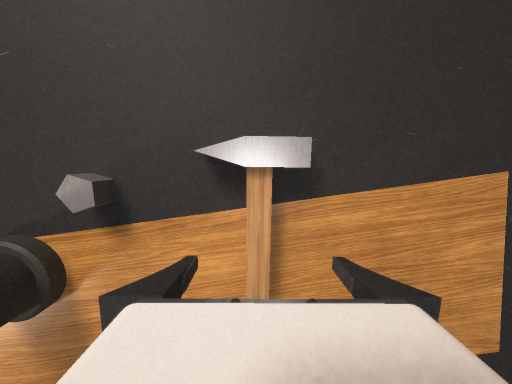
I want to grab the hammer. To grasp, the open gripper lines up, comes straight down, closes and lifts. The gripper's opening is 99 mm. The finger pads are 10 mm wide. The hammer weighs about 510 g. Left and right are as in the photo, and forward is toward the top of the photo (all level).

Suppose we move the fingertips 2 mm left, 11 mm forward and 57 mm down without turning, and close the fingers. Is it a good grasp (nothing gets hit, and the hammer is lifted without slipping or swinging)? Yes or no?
No
